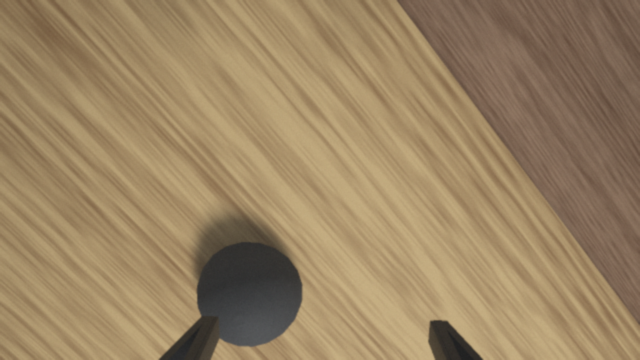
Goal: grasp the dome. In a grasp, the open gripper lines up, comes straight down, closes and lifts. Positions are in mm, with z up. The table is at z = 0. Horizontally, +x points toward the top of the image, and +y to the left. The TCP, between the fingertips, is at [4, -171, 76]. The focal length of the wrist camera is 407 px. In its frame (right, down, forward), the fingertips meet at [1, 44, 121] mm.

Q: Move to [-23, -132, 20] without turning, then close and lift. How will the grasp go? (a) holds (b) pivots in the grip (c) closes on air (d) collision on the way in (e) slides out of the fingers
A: e

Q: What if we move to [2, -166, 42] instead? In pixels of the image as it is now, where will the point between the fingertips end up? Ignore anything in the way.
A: [312, 281]

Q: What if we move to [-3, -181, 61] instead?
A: [355, 321]

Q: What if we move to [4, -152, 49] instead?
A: [274, 283]

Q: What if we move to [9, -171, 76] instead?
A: [323, 313]

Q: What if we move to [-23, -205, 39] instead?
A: [410, 334]

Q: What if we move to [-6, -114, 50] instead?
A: [169, 309]

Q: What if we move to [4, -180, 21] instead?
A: [347, 252]
